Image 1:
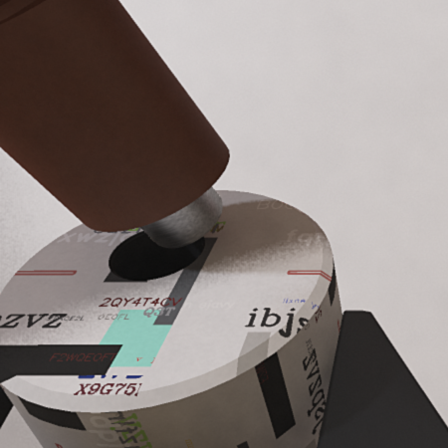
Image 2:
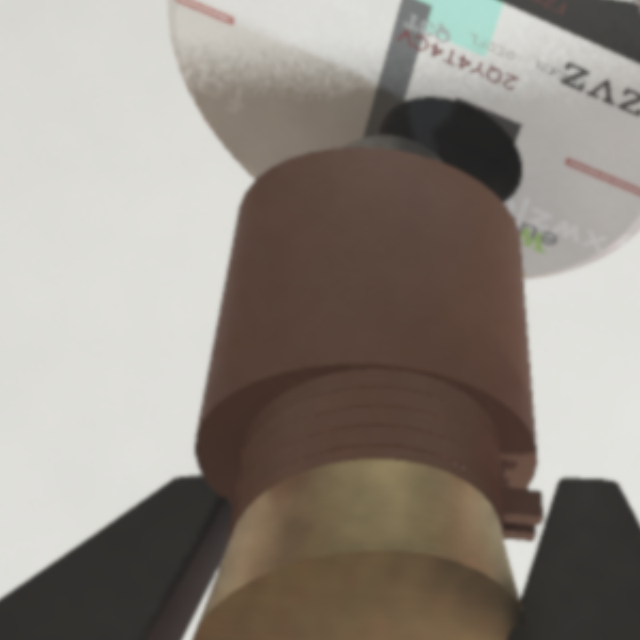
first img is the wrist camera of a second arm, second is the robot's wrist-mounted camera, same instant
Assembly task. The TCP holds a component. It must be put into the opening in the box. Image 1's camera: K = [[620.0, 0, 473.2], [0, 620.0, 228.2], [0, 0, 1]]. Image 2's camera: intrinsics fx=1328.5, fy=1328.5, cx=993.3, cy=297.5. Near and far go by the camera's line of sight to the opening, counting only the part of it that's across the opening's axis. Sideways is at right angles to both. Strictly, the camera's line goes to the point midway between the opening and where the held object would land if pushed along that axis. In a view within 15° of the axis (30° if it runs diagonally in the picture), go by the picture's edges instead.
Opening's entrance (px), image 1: (157, 251)
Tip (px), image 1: (190, 220)
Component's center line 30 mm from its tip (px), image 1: (65, 82)
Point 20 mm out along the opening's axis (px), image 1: (119, 150)
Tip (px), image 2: (388, 184)
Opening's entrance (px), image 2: (451, 155)
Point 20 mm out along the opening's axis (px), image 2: (384, 273)
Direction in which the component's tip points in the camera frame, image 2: [-0.30, -0.62, 0.72]
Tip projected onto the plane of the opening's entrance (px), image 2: (398, 166)
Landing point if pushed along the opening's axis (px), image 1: (194, 235)
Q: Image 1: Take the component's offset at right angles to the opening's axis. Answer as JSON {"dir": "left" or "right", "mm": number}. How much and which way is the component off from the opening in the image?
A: {"dir": "right", "mm": 6}
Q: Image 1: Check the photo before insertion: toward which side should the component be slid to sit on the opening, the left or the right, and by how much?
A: The left, 6 mm
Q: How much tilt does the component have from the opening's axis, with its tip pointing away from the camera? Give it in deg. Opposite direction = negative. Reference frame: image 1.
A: 1
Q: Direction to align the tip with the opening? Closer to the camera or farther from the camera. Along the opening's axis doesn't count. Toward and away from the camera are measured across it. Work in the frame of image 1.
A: Closer
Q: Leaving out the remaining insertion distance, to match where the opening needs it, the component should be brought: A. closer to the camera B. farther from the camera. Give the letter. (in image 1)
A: A
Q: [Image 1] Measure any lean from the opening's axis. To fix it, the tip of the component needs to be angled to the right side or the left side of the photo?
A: It needs to be angled to the left side.
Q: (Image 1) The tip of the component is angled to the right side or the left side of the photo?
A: It is angled to the right side.
